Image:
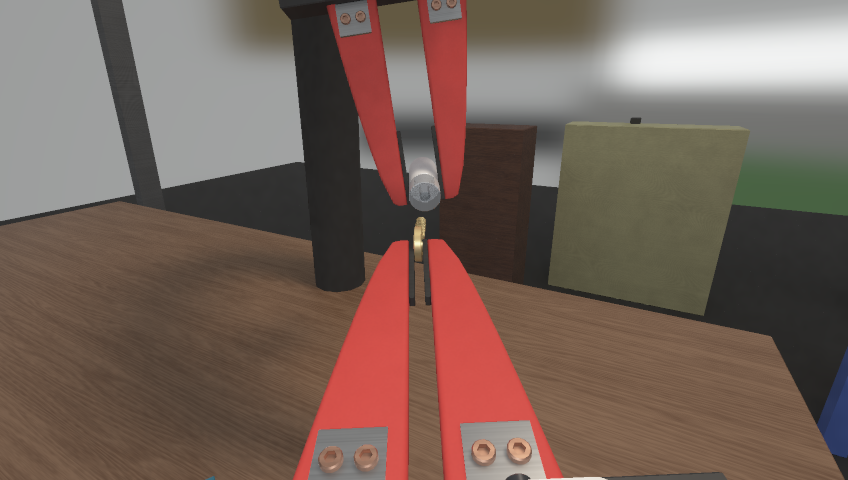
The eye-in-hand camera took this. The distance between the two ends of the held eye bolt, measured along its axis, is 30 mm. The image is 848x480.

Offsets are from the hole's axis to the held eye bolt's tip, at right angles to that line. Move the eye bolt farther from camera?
No

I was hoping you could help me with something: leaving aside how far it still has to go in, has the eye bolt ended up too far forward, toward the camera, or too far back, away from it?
back

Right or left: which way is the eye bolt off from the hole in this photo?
It's off to the left.

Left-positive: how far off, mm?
2.7 mm

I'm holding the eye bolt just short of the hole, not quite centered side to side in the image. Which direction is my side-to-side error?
Leftward.

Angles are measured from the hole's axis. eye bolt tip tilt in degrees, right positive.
4

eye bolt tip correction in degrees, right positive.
-4
